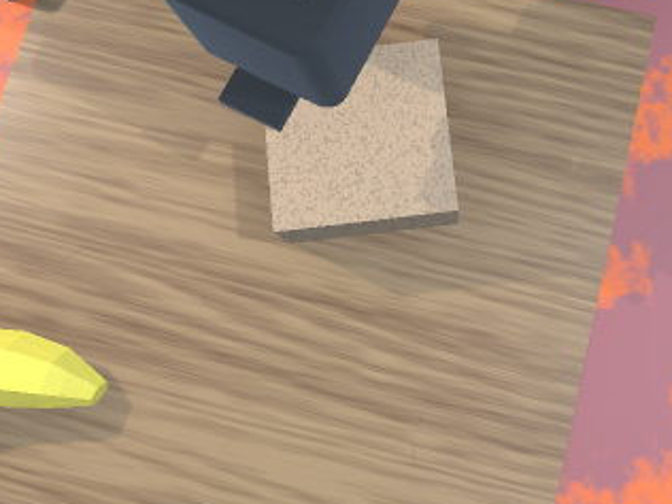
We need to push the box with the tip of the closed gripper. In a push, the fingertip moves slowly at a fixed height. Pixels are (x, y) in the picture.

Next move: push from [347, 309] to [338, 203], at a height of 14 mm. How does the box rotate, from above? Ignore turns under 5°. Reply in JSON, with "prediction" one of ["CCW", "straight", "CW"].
{"prediction": "CW"}
